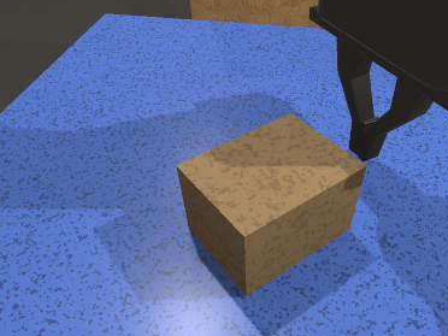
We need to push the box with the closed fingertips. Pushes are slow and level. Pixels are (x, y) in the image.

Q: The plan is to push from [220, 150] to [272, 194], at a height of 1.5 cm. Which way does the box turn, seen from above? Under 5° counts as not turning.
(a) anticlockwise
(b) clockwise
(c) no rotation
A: b
